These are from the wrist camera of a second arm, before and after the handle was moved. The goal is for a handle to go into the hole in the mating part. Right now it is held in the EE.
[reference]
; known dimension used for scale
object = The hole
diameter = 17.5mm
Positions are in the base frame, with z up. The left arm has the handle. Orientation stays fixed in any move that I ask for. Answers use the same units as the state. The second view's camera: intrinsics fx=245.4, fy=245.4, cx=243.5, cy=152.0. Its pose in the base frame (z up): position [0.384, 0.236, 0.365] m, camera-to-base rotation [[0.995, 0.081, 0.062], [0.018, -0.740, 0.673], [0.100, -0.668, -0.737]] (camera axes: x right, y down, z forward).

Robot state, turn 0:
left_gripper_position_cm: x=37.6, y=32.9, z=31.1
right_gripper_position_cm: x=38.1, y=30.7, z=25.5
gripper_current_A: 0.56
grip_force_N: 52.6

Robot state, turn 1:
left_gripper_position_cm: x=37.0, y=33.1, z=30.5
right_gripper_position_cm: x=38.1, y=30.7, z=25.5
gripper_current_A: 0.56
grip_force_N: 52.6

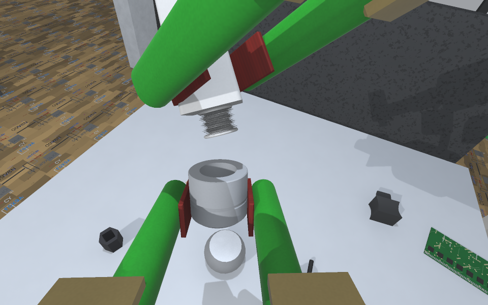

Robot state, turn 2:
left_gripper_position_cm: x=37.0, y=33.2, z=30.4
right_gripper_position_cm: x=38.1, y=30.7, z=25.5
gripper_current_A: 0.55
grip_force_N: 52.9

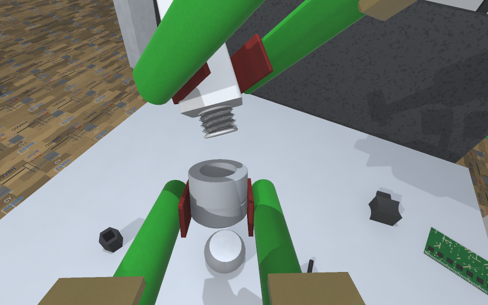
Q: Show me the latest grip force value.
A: 52.9 N

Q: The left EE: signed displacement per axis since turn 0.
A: x=-0.6, y=0.3, z=-0.7

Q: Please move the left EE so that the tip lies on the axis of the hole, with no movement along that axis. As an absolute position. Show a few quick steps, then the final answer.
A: Now at x=37.0, y=33.2, z=30.4
Move by x=-0.2, y=0.2, z=-0.1
x: 37.0 - 0.2 = 36.8
y: 33.2 + 0.2 = 33.4
z: 30.4 - 0.1 = 30.3
Final answer: x=36.8, y=33.4, z=30.3
